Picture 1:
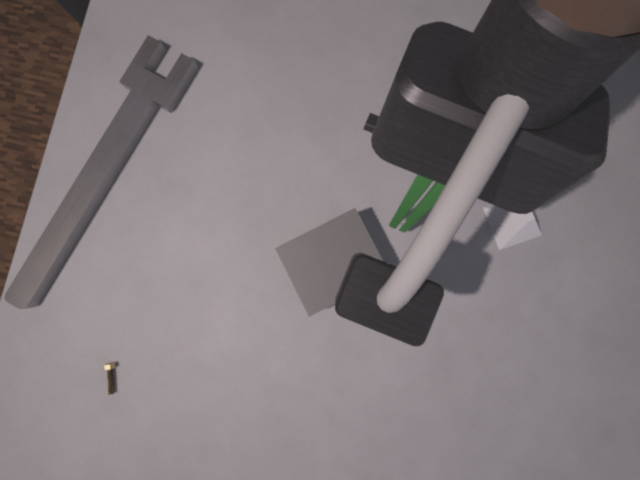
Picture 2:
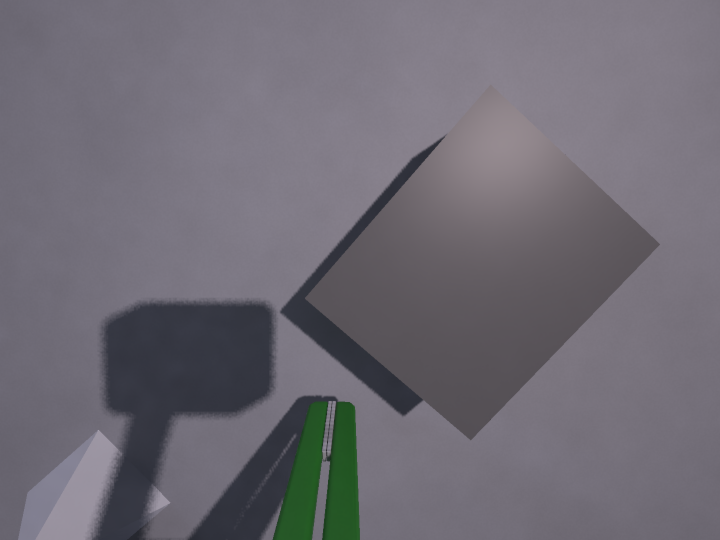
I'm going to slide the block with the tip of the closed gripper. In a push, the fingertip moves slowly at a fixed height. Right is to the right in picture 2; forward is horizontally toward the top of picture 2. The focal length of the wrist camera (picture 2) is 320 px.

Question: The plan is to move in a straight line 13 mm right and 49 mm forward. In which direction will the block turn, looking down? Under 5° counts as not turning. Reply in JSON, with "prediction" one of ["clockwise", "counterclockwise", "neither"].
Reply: {"prediction": "clockwise"}

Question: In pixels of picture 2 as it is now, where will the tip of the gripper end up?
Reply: (370, 265)
